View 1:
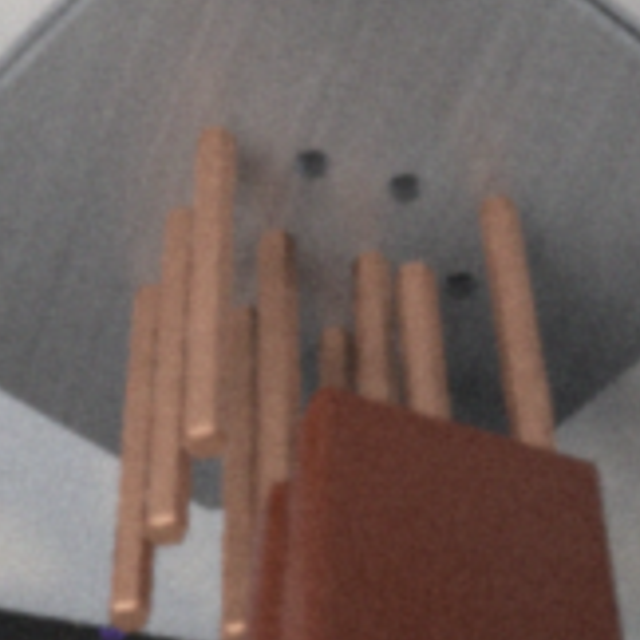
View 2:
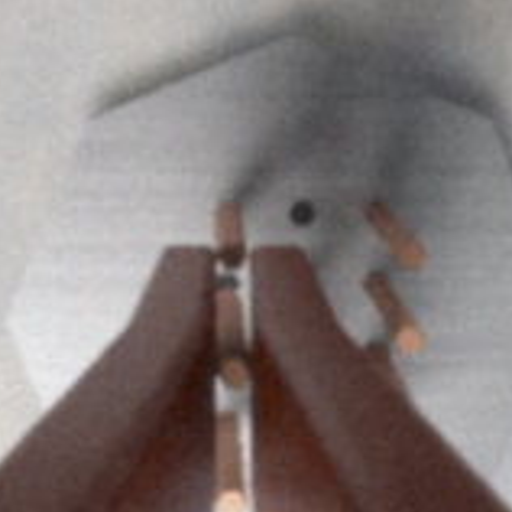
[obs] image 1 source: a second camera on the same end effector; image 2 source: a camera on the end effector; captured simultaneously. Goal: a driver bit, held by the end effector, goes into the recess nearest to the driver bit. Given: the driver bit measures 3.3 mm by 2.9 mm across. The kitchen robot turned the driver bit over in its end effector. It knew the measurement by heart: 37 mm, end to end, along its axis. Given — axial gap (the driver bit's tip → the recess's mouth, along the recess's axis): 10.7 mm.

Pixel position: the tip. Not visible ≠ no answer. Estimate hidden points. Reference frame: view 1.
(414, 274)
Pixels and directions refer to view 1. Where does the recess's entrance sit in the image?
(405, 188)
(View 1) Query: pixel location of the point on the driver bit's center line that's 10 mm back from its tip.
(422, 367)
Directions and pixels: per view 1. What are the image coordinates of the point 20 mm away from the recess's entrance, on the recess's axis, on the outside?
(422, 361)
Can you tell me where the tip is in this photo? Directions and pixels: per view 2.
(228, 301)
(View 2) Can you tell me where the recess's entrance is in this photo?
(227, 284)
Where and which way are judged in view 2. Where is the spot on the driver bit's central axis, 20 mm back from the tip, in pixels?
(230, 337)
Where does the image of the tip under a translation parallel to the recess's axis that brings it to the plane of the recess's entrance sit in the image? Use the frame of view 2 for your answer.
(226, 284)
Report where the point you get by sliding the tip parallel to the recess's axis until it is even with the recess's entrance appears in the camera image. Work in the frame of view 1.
(405, 187)
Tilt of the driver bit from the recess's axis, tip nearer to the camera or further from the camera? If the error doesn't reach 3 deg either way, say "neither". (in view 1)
neither
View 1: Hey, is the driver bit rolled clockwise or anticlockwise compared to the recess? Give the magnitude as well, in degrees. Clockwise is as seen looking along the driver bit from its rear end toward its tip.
Can't tell exactly from this view: probably between 20 deg clockwise and 9 deg anticlockwise. I'd look again from closer, or from another side.
